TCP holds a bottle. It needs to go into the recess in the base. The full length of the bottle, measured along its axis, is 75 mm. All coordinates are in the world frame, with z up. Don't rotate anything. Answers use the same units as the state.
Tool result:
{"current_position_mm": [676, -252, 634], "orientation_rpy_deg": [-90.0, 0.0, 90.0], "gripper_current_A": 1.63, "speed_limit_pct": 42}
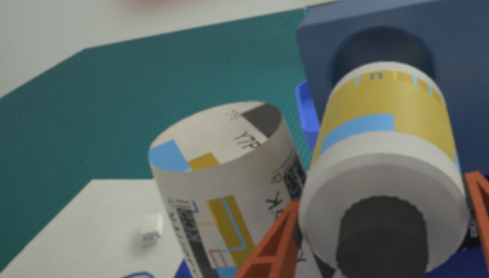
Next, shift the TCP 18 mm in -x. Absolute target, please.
[658, -252, 634]
